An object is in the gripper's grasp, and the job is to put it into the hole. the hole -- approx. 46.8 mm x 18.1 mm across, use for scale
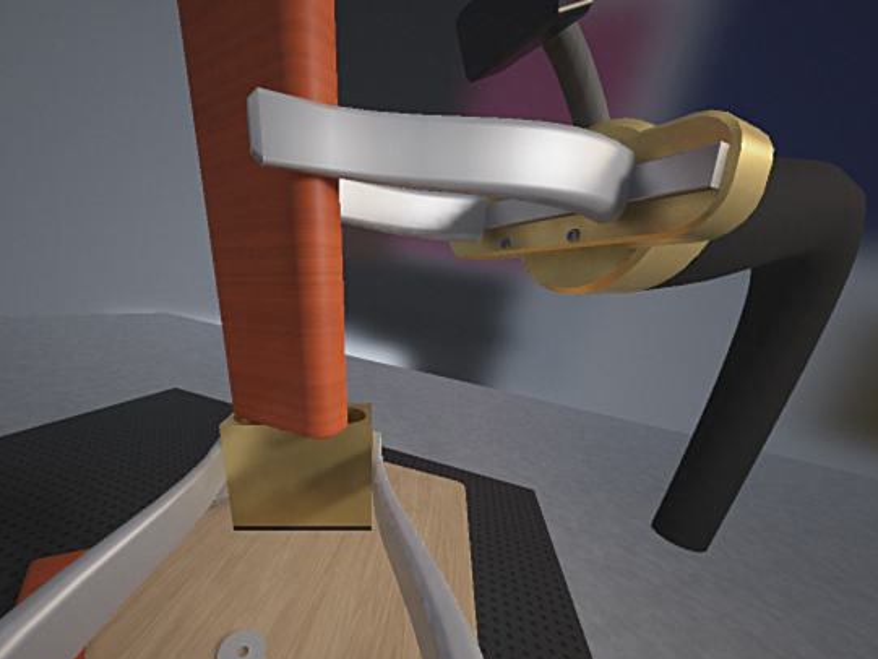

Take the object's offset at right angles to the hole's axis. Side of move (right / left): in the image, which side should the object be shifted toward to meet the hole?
Right

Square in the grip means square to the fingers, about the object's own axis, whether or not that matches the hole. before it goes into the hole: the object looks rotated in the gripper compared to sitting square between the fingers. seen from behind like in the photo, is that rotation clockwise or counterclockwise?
counterclockwise

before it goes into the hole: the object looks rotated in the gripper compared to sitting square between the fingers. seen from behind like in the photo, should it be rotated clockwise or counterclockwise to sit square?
clockwise

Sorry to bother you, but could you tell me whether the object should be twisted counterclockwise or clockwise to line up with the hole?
Counterclockwise

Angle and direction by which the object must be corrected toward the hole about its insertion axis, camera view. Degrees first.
32.1° counterclockwise

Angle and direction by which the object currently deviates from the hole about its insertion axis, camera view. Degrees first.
32.1° clockwise

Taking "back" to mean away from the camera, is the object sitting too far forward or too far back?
too far forward

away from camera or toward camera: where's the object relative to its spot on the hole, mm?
toward camera, 6.8 mm

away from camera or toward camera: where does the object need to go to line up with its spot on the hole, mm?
away from camera, 6.8 mm
